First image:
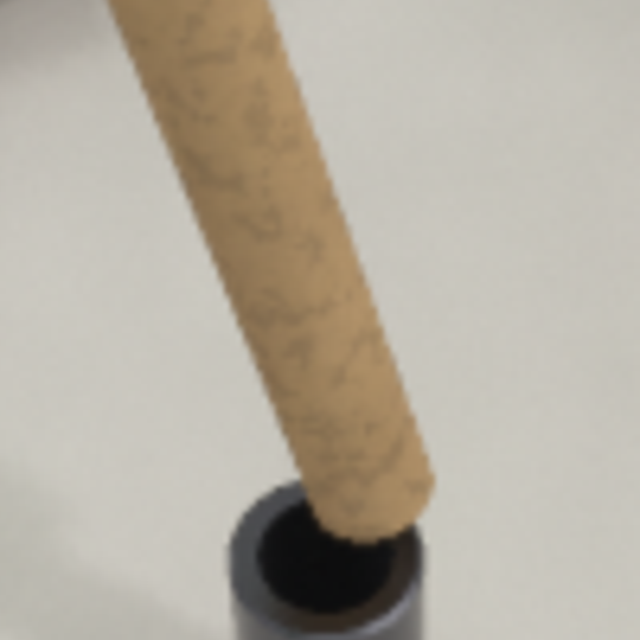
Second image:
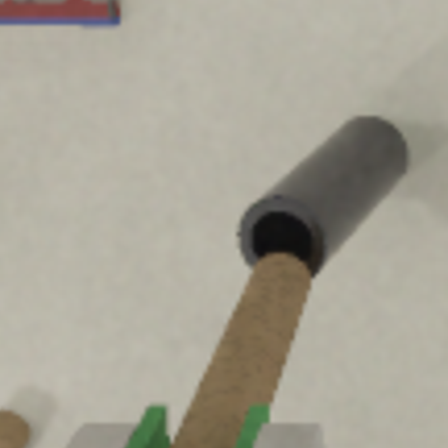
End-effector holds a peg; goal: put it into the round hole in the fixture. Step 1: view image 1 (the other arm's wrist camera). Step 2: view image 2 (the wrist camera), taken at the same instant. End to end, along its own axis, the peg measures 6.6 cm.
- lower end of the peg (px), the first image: [372, 489]
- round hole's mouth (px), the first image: [326, 555]
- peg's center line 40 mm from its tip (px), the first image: [196, 21]
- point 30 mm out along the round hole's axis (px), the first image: [311, 250]
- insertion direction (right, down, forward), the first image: [-0.04, 0.49, 0.87]
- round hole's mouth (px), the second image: [281, 242]
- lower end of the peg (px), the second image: [280, 282]
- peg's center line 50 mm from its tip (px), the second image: [218, 438]
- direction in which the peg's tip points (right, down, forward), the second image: [0.00, -0.29, 0.96]
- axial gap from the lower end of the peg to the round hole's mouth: 1.0 mm
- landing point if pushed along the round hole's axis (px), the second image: [283, 279]
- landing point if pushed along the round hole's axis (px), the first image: [373, 497]
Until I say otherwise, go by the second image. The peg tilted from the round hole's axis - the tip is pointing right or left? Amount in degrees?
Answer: left, 12 deg
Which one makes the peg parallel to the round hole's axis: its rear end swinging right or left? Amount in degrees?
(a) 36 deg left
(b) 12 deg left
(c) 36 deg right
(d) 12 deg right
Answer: b
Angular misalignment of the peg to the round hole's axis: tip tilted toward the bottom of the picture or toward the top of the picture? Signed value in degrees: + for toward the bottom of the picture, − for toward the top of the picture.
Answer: 4
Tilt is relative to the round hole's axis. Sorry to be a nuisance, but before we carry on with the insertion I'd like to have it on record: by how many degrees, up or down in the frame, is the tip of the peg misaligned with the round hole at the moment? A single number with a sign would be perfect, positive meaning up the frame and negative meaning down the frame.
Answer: -4°
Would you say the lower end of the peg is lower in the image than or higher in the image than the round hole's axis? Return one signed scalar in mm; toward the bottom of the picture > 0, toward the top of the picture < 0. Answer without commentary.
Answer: 5.0
